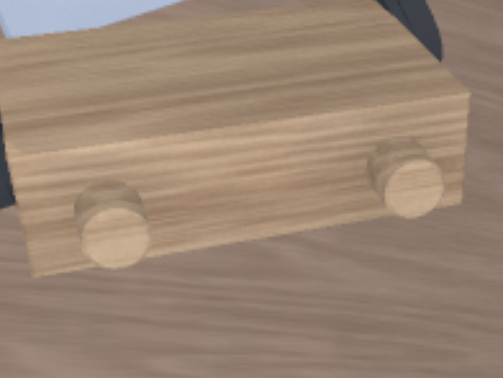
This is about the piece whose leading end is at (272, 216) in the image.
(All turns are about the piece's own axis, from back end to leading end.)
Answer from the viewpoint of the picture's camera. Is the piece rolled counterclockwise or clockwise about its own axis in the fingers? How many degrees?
10 degrees clockwise
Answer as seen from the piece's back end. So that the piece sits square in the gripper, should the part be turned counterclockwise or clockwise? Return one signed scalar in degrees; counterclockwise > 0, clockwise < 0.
-10
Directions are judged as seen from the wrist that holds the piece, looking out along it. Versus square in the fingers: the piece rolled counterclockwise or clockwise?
counterclockwise
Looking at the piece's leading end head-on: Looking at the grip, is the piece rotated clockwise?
yes
